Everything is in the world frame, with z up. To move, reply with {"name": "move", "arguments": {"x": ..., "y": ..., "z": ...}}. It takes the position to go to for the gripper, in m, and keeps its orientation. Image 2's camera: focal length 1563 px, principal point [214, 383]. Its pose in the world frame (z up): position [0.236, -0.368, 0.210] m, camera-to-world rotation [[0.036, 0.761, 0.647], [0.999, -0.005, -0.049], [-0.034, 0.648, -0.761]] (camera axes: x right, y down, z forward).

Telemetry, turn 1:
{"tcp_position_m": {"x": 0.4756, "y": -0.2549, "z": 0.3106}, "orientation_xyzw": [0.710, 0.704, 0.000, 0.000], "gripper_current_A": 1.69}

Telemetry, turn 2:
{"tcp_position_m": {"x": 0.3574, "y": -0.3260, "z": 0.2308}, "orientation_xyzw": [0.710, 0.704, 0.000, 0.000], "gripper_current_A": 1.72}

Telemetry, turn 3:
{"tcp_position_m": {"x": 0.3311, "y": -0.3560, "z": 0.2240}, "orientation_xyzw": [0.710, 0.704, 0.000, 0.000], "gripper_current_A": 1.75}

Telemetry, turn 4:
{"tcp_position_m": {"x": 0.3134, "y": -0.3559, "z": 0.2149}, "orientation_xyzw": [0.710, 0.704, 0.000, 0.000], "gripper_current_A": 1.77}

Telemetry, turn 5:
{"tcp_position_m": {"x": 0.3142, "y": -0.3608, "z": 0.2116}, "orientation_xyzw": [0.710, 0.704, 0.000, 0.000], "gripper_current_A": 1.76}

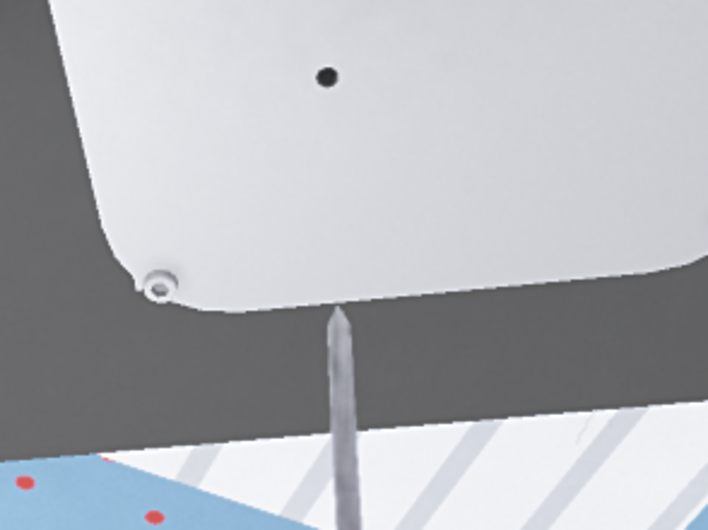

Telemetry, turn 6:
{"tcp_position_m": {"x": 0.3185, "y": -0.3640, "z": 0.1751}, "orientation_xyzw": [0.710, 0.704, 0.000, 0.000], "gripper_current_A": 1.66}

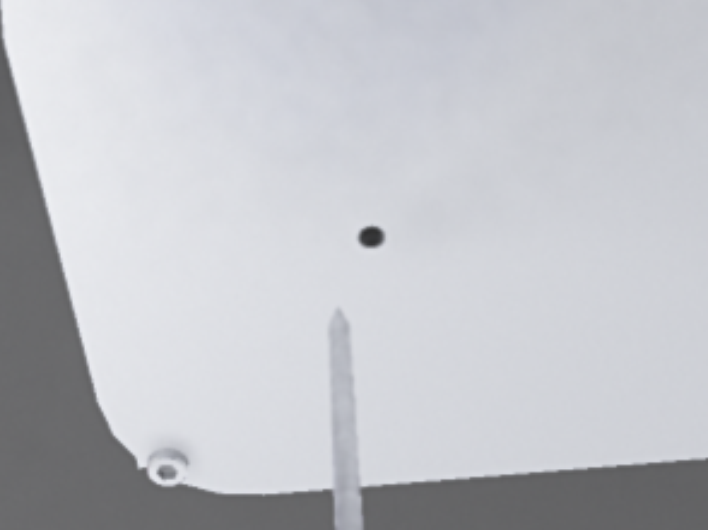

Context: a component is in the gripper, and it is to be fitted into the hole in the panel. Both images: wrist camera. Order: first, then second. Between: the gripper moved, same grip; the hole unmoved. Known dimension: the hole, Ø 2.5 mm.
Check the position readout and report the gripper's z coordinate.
0.1751
